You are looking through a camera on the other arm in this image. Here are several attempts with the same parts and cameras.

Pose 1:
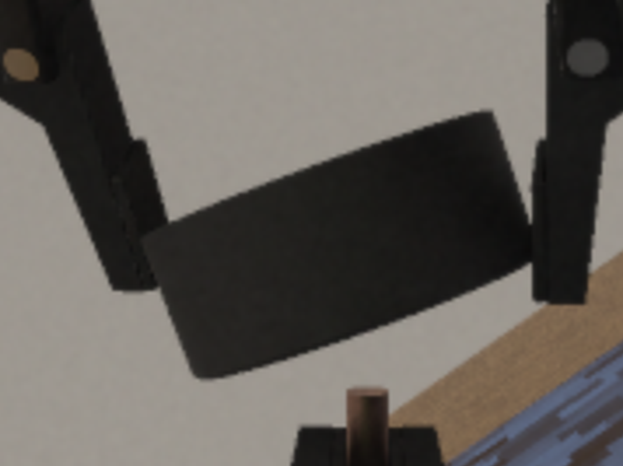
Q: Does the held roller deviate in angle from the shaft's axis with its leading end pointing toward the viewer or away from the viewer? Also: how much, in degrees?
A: toward, 4.6°
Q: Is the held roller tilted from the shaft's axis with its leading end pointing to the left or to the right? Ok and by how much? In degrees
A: right, 19.9°
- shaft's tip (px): (367, 391)
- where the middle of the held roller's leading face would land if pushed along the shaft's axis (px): (367, 403)

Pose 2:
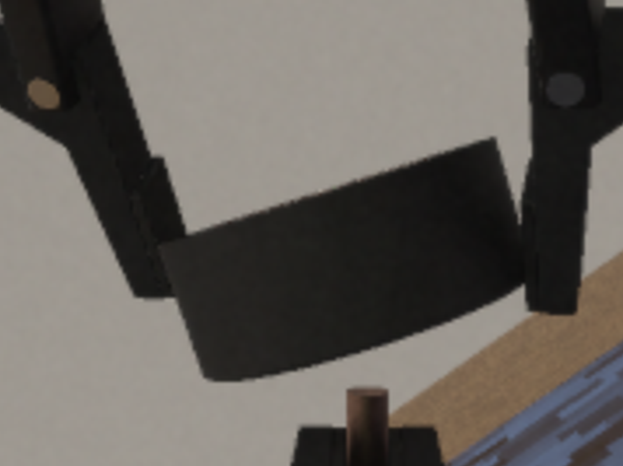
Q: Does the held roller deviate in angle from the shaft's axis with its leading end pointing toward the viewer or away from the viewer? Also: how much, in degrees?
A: toward, 1.6°
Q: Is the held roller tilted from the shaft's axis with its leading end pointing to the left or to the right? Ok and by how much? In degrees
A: right, 17.6°
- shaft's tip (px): (367, 391)
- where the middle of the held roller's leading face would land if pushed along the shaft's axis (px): (368, 388)

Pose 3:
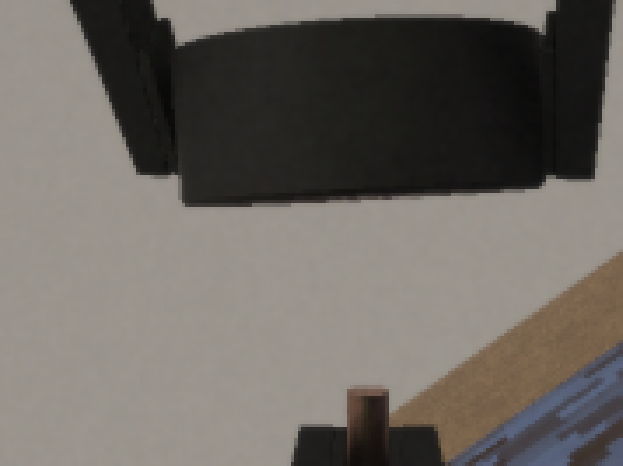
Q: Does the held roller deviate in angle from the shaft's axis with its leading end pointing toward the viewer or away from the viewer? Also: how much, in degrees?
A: toward, 4.1°
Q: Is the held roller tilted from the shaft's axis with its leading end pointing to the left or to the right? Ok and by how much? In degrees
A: right, 3.1°
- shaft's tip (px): (367, 391)
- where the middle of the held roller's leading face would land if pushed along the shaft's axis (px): (363, 394)

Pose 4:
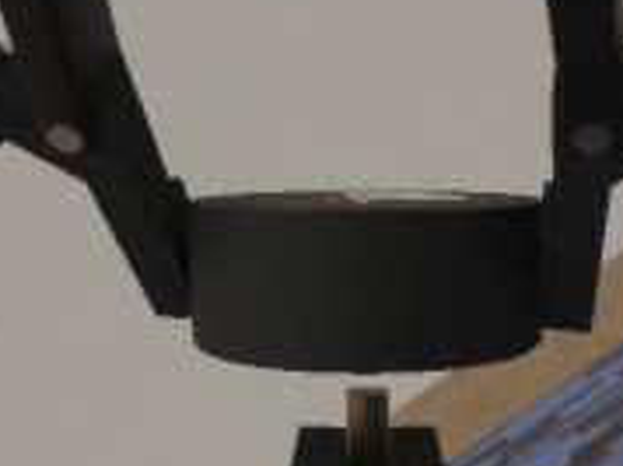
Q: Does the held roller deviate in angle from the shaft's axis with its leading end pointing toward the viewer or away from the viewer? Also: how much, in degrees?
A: 0.0°
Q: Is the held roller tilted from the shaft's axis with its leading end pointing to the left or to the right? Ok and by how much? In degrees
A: right, 0.2°
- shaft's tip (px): (367, 391)
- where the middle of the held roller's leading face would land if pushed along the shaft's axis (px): (367, 391)

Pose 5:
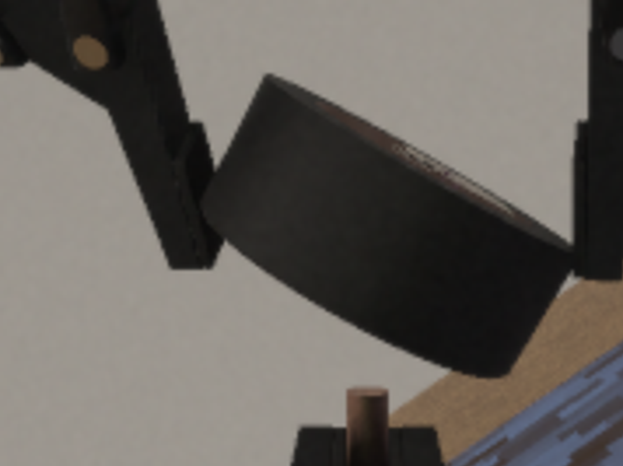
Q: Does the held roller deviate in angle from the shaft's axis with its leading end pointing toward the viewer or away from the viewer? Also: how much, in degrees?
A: away, 3.8°
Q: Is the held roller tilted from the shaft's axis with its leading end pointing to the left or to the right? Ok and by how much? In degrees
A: left, 28.9°
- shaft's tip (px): (367, 391)
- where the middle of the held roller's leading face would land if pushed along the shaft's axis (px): (356, 390)
